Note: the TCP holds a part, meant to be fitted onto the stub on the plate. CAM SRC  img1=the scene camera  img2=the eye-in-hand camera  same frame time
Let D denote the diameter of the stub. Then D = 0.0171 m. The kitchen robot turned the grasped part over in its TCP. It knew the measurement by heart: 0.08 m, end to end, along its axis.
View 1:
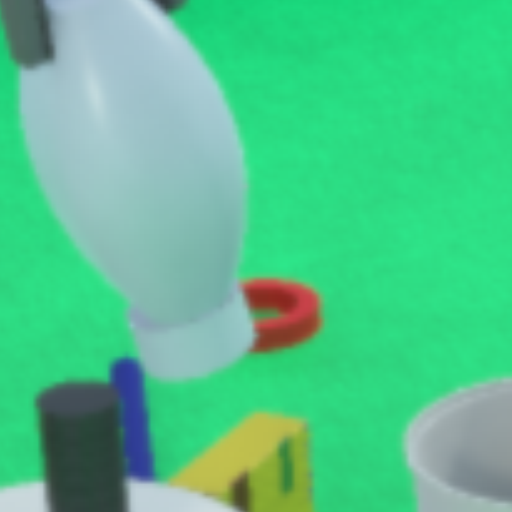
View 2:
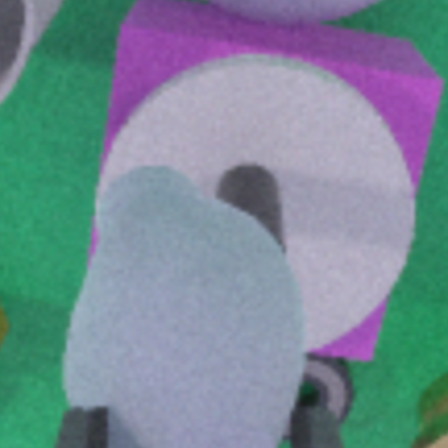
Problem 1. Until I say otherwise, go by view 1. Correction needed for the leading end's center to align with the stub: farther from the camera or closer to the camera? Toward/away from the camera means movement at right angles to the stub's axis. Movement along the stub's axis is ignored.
closer
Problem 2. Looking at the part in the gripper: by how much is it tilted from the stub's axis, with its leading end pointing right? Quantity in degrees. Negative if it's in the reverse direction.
+12
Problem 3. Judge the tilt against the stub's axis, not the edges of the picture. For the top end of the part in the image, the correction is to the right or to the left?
right
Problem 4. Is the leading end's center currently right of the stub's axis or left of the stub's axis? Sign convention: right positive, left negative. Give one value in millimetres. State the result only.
+25.2
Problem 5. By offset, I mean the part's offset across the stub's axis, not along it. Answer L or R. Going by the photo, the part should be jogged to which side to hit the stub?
L
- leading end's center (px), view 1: x=199, y=350
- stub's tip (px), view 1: x=77, y=397
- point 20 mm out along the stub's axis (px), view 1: x=68, y=305
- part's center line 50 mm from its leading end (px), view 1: x=127, y=130
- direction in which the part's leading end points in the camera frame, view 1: [0.31, 0.85, 0.43]
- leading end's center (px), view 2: x=151, y=213
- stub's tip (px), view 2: x=249, y=259
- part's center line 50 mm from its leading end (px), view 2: x=182, y=350
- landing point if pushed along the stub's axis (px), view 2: x=153, y=202
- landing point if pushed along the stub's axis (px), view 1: x=201, y=379
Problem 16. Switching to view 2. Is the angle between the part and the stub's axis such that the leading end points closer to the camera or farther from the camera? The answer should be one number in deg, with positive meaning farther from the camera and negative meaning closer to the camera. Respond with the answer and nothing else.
-5
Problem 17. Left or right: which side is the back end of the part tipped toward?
Right
